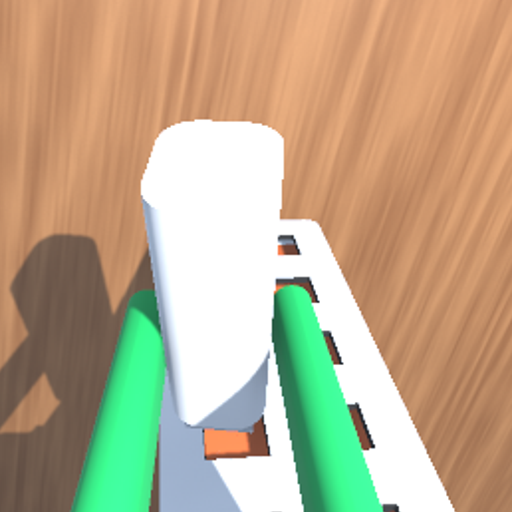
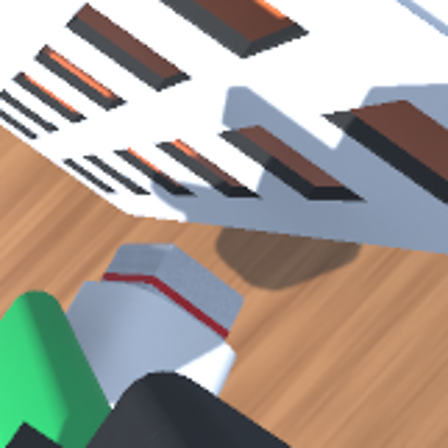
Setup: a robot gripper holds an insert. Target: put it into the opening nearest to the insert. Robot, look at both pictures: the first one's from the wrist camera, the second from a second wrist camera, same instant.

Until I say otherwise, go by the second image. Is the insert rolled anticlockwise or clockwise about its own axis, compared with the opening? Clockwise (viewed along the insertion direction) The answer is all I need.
Clockwise
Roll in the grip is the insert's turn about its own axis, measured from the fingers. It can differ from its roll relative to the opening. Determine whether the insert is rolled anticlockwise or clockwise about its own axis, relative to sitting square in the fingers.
Clockwise
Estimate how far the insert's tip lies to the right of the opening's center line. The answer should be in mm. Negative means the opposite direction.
6
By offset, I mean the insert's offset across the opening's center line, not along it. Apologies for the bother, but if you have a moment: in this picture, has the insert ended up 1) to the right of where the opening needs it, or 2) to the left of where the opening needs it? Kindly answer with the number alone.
1
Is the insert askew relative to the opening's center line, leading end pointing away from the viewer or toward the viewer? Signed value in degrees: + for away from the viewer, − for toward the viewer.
11
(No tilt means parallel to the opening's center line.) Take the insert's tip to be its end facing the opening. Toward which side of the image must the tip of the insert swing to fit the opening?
Right
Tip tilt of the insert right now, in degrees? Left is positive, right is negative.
+5°
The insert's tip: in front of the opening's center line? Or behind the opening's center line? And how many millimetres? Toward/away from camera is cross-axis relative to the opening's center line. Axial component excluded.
6 mm in front
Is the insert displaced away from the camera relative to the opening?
No
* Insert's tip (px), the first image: (222, 403)
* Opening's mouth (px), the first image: (235, 433)
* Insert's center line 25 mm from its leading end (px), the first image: (220, 335)
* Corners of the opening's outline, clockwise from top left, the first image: (202, 412), (261, 409), (270, 455), (206, 459)
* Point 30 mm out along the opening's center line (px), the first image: (236, 343)
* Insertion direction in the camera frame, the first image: [0.00, 0.88, 0.47]
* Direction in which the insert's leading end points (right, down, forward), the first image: [0.02, 0.76, 0.64]
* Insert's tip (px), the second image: (181, 268)
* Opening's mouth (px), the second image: (204, 169)
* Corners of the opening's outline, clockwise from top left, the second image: (154, 144), (181, 140), (261, 197), (226, 196)
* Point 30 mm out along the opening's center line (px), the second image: (110, 311)
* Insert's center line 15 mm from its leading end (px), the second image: (140, 348)
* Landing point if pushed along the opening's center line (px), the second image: (237, 182)
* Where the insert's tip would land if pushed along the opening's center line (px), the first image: (222, 454)
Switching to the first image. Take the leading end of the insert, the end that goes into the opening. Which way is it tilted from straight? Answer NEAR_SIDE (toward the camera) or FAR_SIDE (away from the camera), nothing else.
FAR_SIDE
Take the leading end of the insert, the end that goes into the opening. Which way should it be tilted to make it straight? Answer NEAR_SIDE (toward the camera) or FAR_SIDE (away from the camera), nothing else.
NEAR_SIDE
